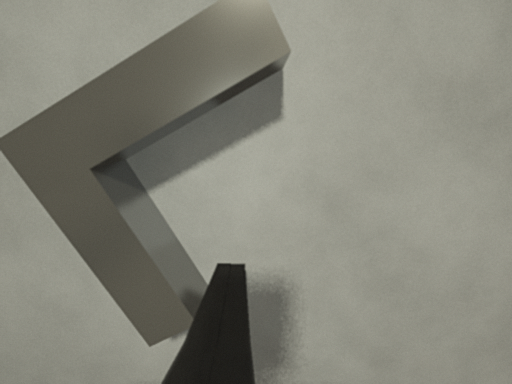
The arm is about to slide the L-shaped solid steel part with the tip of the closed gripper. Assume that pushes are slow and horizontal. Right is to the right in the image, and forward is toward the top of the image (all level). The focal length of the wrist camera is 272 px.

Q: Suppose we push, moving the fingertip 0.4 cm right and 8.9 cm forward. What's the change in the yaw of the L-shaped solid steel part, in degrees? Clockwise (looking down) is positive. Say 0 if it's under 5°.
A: -14

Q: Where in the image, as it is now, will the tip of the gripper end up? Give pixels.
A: (237, 48)

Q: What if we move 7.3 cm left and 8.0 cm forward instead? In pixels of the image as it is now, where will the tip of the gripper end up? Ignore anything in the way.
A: (28, 73)

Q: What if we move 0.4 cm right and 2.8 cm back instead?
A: (240, 326)
